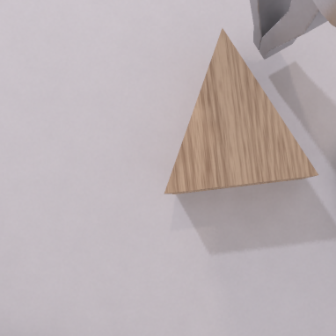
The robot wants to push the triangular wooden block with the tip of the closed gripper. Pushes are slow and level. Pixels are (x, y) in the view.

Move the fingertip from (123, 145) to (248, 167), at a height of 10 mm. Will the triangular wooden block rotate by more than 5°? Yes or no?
Yes

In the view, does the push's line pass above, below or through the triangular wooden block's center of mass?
Below it

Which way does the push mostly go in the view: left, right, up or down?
right
